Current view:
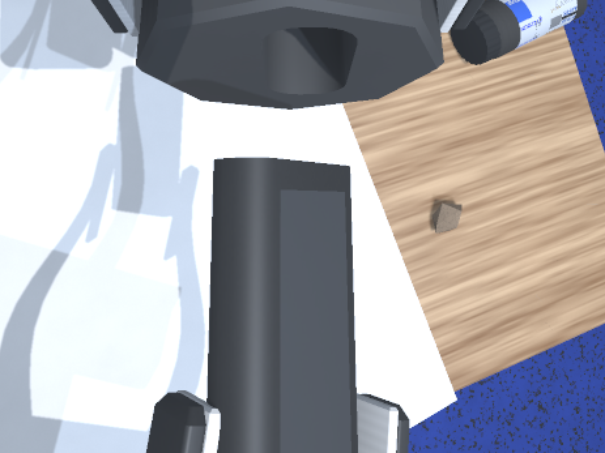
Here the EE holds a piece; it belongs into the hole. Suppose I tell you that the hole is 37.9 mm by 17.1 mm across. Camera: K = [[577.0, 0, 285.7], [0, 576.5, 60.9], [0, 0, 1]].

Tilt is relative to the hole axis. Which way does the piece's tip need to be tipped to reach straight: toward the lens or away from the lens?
Away from the lens, by 6°.

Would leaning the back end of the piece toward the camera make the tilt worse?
No

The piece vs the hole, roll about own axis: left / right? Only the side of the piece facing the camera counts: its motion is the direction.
Left

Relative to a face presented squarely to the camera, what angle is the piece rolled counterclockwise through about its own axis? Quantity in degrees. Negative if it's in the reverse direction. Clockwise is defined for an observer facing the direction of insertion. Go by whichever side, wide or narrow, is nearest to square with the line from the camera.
35

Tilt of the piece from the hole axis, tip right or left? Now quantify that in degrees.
1° right

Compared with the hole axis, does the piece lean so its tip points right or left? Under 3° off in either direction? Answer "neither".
neither
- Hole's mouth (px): (307, 66)
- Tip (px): (287, 163)
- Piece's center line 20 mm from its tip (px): (287, 278)
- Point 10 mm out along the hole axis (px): (308, 115)
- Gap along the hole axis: 0.0191 m
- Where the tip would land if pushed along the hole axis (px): (286, 65)
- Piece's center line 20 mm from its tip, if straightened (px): (288, 279)
